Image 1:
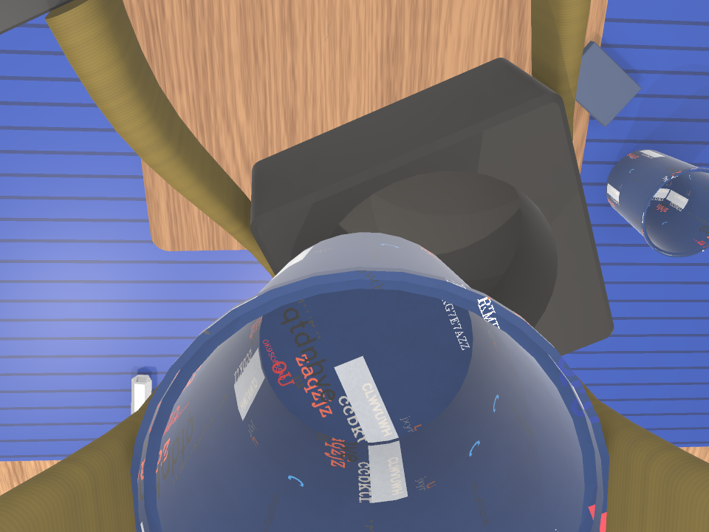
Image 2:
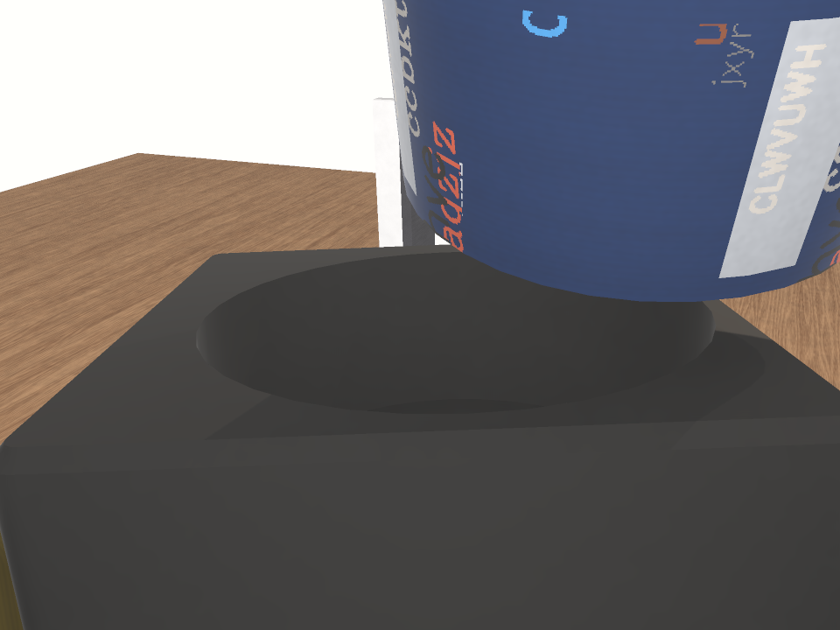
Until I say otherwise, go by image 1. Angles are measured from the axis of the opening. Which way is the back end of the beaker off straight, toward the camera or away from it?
Toward the camera, by 21°.

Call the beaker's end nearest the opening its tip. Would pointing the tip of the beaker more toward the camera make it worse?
No

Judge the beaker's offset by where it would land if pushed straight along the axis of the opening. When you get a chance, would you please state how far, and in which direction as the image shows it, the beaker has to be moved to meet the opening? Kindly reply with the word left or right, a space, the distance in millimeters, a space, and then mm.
right 19 mm

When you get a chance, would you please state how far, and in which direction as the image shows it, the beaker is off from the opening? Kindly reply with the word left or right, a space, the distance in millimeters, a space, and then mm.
left 19 mm

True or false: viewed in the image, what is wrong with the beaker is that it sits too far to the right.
False
